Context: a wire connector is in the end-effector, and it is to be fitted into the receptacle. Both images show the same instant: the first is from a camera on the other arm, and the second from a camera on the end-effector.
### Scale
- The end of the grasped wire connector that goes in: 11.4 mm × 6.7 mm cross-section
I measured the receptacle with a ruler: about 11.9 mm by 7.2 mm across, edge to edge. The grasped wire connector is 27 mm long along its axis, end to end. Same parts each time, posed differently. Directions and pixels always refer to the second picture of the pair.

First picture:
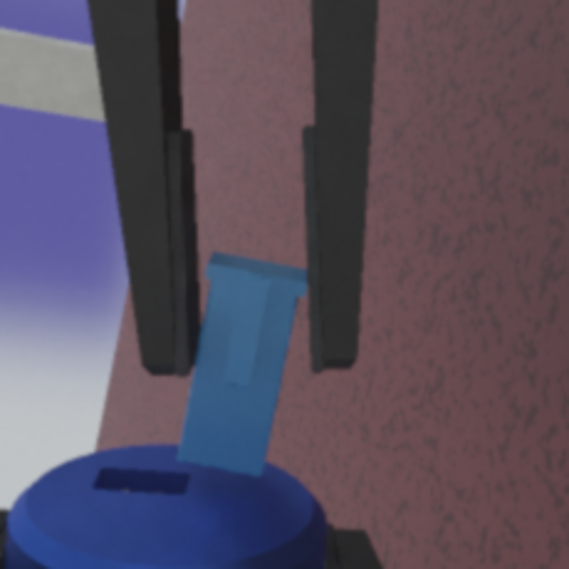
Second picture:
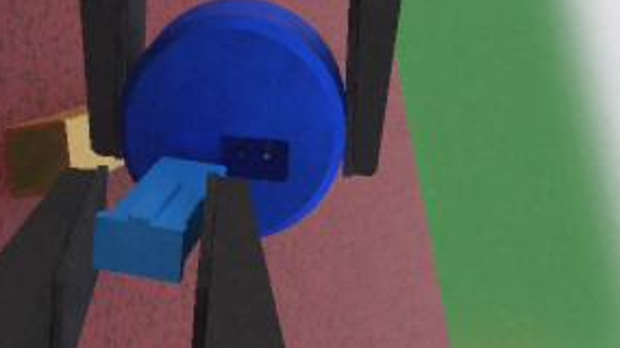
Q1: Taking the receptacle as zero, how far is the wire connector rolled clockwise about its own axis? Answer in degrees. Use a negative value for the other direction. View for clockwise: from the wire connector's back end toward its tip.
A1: 1

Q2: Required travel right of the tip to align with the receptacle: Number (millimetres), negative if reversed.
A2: 9

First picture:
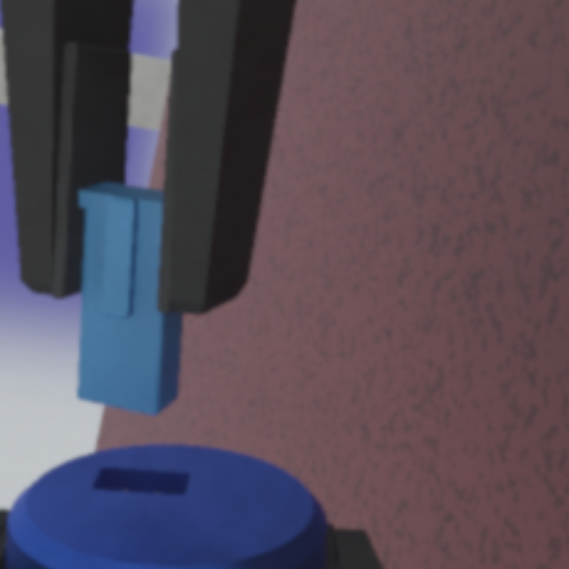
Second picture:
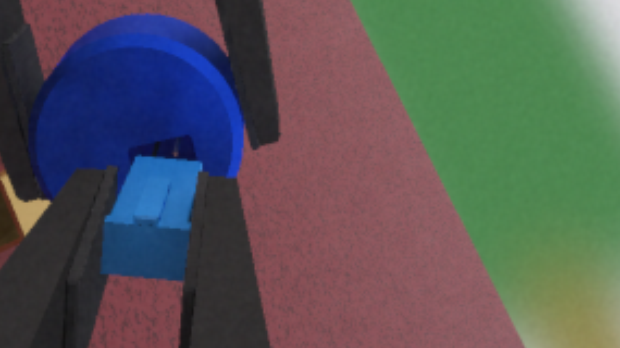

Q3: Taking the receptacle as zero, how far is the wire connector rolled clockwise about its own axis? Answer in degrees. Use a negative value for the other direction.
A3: 18

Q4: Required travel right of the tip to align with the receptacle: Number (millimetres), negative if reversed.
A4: -1

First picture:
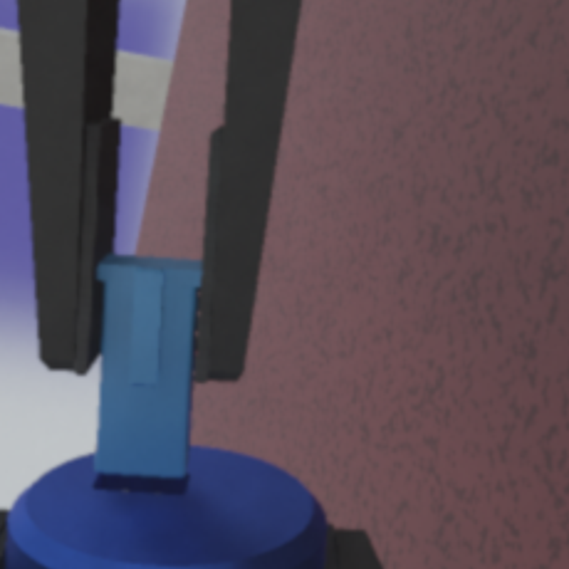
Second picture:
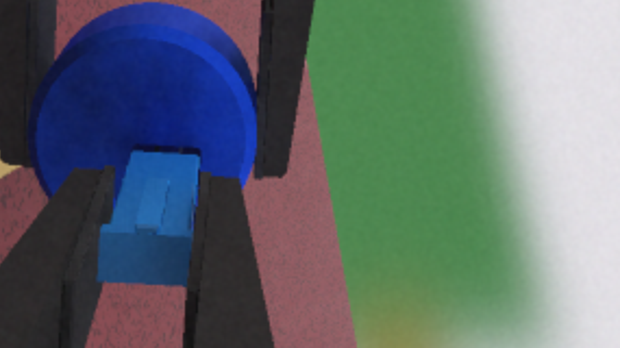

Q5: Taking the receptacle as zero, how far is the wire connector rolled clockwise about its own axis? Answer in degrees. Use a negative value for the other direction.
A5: 0

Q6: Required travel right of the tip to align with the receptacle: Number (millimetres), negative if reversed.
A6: 0

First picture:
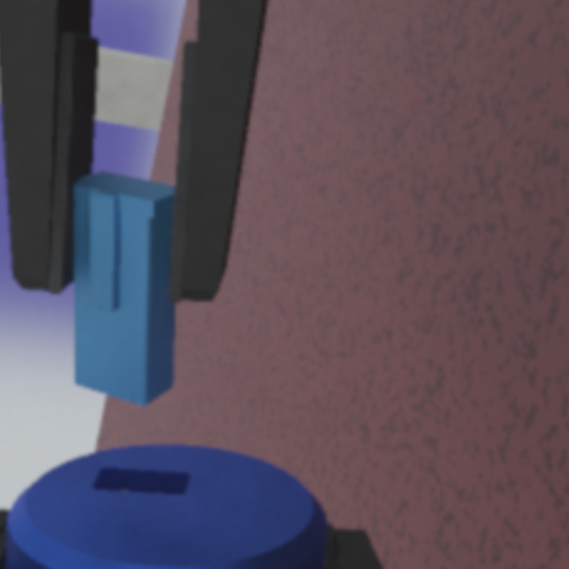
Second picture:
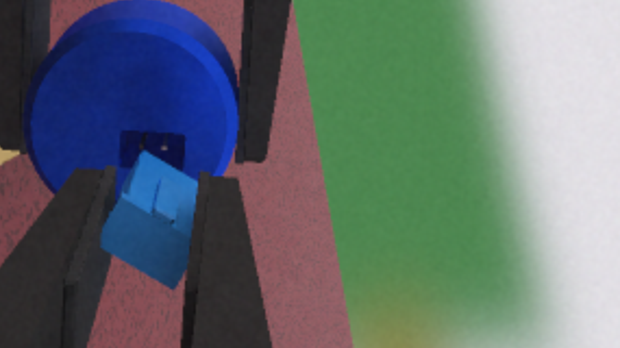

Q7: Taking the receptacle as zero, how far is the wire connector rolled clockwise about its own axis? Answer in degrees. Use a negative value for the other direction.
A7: 27

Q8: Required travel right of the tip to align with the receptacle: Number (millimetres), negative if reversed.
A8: -3

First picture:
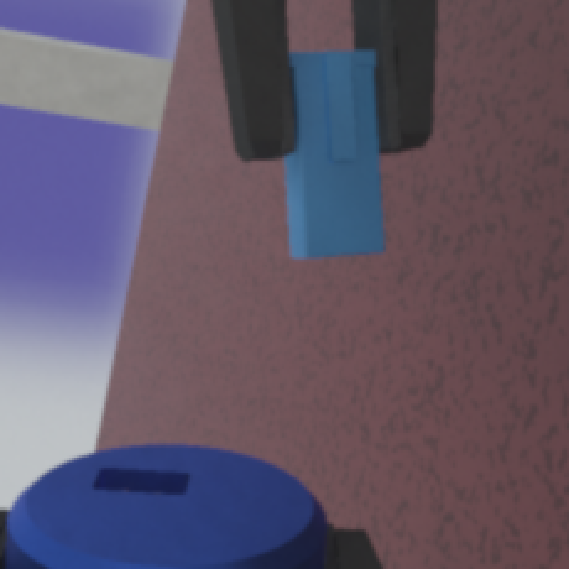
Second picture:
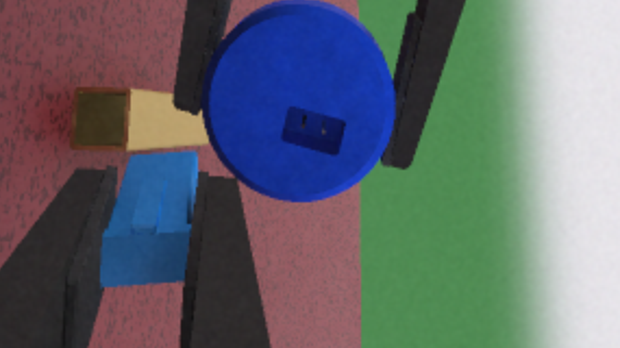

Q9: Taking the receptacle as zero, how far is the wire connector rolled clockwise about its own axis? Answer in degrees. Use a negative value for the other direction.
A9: -18

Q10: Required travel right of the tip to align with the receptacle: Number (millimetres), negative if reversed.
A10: 24
